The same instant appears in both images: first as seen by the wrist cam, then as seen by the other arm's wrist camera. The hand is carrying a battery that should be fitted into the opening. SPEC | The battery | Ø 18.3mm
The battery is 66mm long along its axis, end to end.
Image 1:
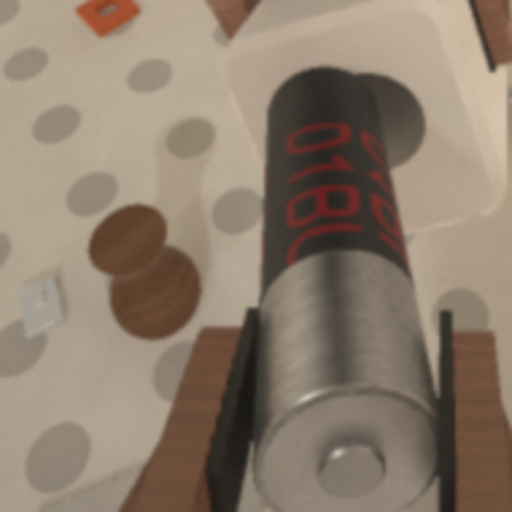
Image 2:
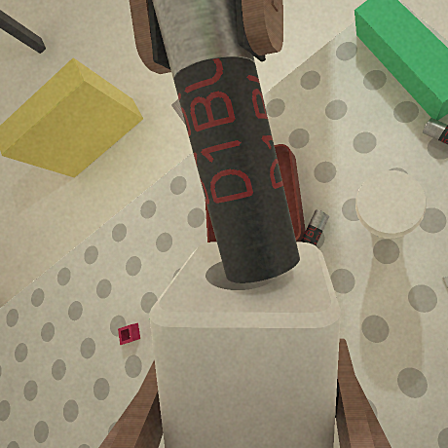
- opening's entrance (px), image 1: [370, 123]
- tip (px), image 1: [322, 114]
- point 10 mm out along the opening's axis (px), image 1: [360, 154]
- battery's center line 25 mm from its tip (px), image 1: [330, 205]
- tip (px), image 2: [263, 267]
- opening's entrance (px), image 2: [242, 271]
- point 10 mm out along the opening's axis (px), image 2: [241, 235]
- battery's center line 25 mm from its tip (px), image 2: [238, 166]
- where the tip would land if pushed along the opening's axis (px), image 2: [263, 282]
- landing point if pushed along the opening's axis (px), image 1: [327, 103]
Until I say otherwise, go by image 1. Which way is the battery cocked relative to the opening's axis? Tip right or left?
left
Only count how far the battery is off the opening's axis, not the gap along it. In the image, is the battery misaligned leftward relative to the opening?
Yes
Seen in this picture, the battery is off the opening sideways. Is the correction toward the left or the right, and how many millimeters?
Toward the right, 8.1 mm
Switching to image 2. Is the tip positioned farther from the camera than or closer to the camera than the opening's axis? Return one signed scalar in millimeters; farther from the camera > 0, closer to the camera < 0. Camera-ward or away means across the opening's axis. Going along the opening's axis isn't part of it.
-6.1
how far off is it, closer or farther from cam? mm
closer, 6.1 mm
